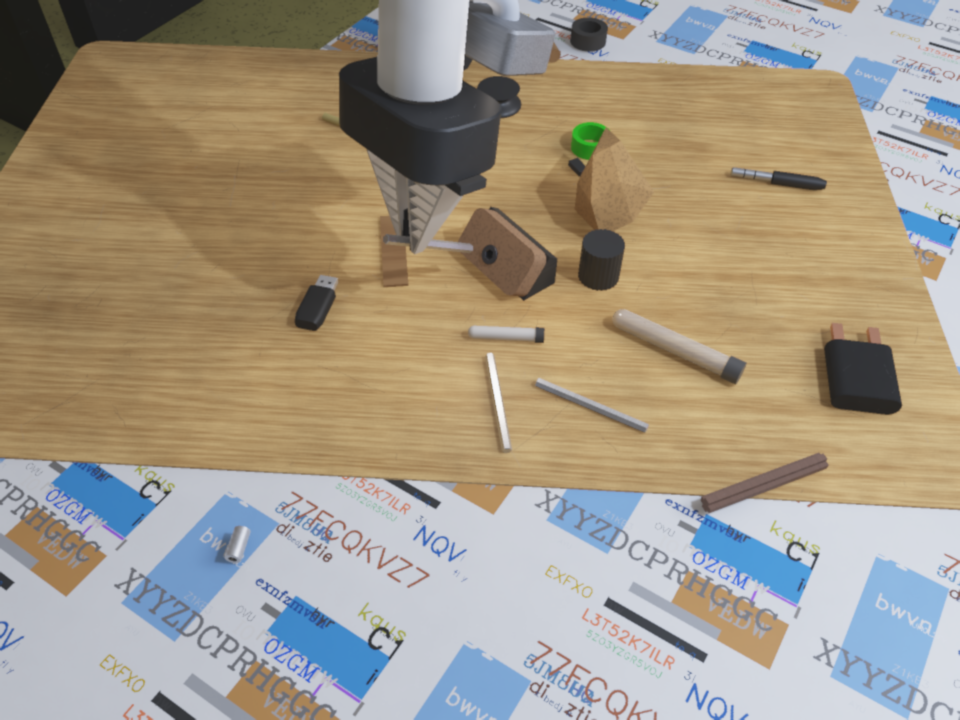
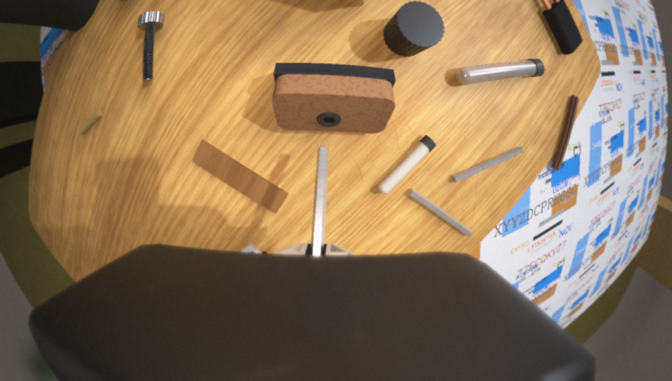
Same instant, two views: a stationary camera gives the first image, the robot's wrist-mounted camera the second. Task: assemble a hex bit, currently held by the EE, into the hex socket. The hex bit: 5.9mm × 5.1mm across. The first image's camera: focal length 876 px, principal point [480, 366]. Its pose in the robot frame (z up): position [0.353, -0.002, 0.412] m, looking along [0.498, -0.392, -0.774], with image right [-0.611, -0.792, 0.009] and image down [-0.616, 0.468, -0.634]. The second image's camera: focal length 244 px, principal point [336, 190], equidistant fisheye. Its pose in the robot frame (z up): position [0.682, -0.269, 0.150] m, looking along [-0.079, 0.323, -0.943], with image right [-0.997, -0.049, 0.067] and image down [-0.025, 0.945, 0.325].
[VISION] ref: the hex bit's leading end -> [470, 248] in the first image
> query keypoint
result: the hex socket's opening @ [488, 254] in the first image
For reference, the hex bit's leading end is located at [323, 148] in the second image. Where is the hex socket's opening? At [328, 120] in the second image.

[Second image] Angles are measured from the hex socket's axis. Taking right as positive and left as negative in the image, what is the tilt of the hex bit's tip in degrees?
3°
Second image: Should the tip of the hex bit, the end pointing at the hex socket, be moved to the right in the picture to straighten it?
No
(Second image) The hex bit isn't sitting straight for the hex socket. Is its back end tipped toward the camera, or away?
Away
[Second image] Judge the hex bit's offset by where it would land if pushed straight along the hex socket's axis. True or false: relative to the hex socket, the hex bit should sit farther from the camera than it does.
True
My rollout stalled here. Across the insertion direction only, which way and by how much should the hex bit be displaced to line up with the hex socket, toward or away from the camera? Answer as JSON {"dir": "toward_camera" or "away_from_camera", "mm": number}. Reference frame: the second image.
{"dir": "away_from_camera", "mm": 1.1}
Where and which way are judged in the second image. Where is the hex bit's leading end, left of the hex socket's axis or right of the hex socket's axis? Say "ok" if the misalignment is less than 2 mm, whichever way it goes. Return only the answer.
Left
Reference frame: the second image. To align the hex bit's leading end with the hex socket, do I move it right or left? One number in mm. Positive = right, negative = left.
2.4
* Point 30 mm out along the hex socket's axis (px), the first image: [458, 249]
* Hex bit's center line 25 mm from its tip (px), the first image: [442, 245]
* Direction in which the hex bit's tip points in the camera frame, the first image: [0.68, -0.02, 0.73]
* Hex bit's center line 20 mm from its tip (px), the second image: [320, 187]
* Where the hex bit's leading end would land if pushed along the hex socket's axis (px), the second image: [324, 119]
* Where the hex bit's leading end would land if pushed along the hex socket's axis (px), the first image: [487, 251]
